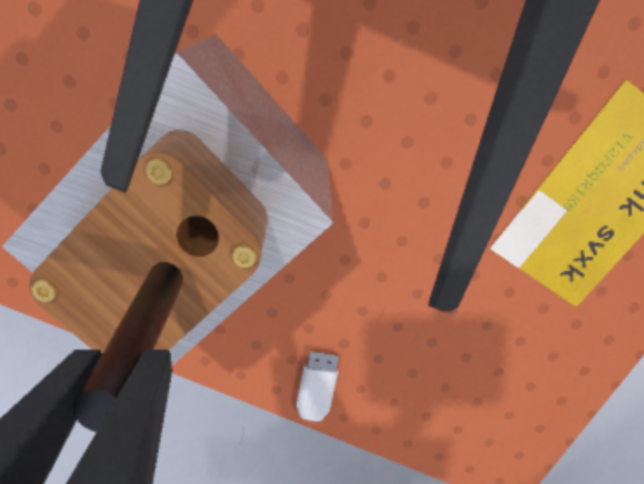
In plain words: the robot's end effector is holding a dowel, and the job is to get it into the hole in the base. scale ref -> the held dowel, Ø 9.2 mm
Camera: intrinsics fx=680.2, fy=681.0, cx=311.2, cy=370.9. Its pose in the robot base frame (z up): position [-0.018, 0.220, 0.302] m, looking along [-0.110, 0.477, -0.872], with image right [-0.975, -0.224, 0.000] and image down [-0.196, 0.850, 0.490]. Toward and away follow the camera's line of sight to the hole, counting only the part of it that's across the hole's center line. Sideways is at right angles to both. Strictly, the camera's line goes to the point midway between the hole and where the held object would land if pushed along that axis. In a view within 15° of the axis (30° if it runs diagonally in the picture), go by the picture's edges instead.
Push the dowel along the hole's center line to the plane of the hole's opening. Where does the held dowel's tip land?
x=171, y=266
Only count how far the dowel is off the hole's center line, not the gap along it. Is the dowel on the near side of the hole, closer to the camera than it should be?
No
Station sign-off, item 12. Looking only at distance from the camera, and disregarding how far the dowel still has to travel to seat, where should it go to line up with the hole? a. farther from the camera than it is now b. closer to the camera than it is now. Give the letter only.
b
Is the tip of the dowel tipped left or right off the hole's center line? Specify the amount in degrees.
0 deg
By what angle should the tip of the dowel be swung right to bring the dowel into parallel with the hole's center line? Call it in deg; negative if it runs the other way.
0
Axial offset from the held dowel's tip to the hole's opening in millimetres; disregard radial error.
8.7 mm
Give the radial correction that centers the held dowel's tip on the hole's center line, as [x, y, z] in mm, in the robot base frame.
[-5.7, -10.0, 0.0]
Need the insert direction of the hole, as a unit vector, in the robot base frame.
[0.00, 0.00, -1.00]
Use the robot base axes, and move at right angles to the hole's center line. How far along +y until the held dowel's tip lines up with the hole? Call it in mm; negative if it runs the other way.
-10.0
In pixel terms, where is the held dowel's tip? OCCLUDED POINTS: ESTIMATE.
x=166, y=278
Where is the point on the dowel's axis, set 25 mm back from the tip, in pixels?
x=145, y=318
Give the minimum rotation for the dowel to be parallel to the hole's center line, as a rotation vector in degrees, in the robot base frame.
[0, 0, 0]
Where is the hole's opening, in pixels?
x=197, y=236
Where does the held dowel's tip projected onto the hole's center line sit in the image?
x=192, y=247
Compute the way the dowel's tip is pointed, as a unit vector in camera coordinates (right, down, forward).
[0.00, -0.49, 0.87]
